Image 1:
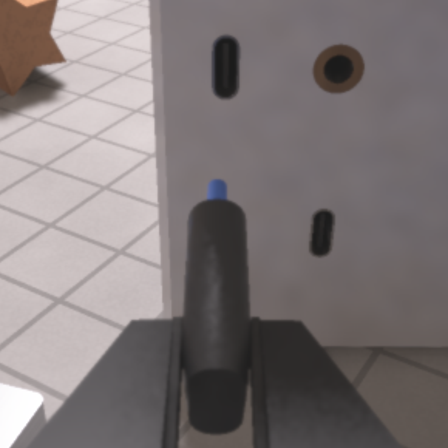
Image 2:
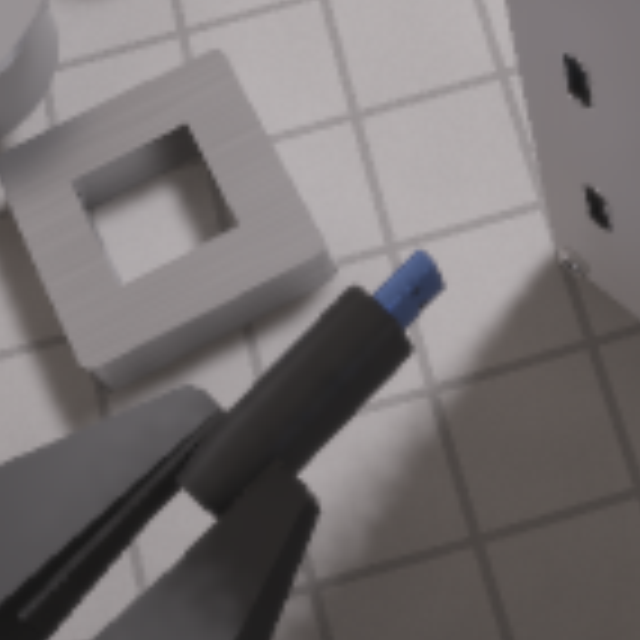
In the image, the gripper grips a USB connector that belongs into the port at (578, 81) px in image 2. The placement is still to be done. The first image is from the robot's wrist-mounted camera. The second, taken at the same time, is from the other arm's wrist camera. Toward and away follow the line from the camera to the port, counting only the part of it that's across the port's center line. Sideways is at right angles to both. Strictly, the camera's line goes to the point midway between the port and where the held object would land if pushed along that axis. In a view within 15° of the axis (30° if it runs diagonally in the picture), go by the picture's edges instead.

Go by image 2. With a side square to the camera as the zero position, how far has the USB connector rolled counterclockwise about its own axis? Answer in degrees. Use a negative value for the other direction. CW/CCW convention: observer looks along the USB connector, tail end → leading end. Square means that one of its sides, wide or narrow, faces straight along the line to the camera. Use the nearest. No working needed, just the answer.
23

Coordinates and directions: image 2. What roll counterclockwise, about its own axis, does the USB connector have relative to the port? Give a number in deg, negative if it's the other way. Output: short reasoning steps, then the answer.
Across its leading end, its midline runs from [423, 259] to [441, 274]
Matched to the port, that would run from [423, 259] to [441, 274]
So it's rolled about 0°
So: 0

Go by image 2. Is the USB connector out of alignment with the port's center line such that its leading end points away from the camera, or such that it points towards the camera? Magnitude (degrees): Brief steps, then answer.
If it were straight, the USB connector would be seen about 78° from end-on
It's seen about 81° from end-on
Its tail end leans 81 - 78 = 3° away from the camera, so its leading end points towards the camera
So: 3 degrees towards

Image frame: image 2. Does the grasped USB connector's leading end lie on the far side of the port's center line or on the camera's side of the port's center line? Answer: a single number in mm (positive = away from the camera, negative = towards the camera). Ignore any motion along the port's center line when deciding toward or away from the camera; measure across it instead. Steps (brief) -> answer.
Image 2: leading end at [432, 267], port at [578, 81]
Image 1: leading end at [217, 205], port at [225, 68]
Let g be the gap along the axis, d the offset away from image 2's camera, and s the offset to the right in image 2
s ≈ 2.9 mm
In image 2 it looks 23.3 mm out along the axis: 0.95 g + 0.33 d = 23.3
In image 1 it looks 17.1 mm out along the axis: 0.37 g + 0.84 d + 0.39 s = 17.1
Solving: g = 21.2 mm, d = 9.7 mm
So: 9.7
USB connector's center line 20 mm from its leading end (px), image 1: [216, 310]
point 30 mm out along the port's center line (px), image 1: [227, 169]
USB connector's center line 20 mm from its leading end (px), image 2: [294, 411]
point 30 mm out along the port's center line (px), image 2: [363, 293]
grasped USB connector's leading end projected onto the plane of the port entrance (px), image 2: [577, 123]
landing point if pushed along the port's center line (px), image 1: [217, 130]
